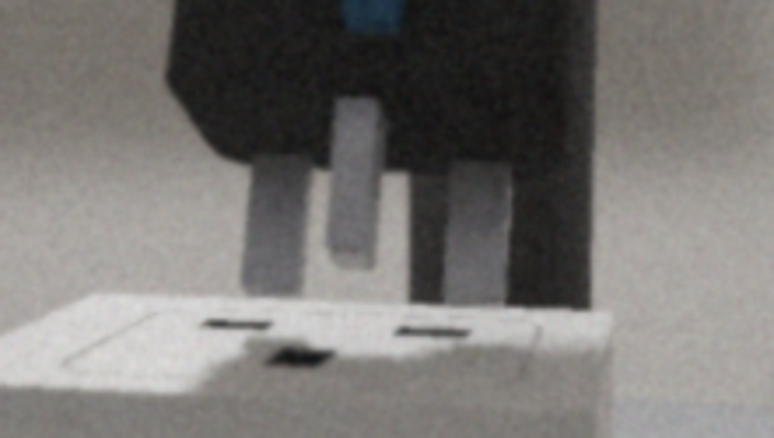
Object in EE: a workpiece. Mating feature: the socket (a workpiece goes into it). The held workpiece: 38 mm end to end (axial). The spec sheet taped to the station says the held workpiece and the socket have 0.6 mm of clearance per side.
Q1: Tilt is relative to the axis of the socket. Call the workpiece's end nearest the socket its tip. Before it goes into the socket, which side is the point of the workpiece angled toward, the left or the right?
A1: It's angled toward the left.
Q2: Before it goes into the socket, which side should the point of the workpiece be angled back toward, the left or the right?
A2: It should be angled back toward the right.
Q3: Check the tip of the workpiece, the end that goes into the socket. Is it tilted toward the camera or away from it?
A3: Toward the camera
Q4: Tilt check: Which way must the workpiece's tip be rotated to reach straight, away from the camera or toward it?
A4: The tip must be rotated 21° away from the camera.
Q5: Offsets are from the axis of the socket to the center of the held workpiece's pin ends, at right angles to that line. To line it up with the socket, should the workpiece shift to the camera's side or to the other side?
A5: the other side
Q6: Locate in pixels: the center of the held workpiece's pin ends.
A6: [359, 279]
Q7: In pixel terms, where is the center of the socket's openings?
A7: [315, 344]
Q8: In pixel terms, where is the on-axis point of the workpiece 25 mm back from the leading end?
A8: [378, 51]
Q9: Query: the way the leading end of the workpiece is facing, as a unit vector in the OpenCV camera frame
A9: [-0.09, 0.95, -0.31]
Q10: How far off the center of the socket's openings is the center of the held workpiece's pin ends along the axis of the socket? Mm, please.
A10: 7.3 mm
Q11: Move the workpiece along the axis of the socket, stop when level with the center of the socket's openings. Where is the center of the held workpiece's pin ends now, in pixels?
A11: [359, 350]
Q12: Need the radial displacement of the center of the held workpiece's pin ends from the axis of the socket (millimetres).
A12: 5.8 mm
